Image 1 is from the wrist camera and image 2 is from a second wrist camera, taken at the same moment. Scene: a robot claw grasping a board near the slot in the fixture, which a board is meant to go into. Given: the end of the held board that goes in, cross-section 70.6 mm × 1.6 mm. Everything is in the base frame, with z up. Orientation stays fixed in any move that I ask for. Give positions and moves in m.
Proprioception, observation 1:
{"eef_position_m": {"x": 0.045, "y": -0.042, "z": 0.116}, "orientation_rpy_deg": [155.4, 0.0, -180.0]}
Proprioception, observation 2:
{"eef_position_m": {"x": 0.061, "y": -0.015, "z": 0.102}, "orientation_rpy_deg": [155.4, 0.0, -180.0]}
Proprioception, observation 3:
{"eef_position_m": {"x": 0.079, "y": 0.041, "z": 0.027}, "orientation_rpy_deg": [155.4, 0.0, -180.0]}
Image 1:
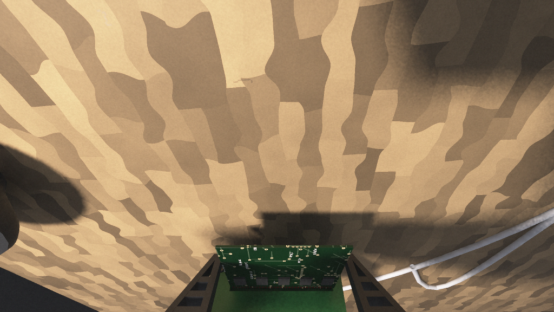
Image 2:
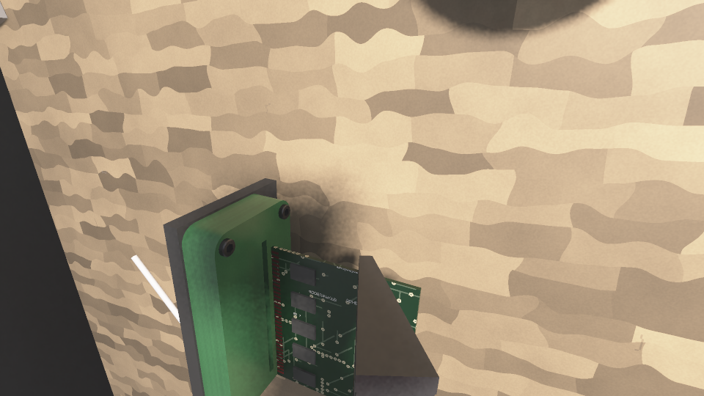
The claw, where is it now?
{"x": 0.079, "y": 0.041, "z": 0.027}
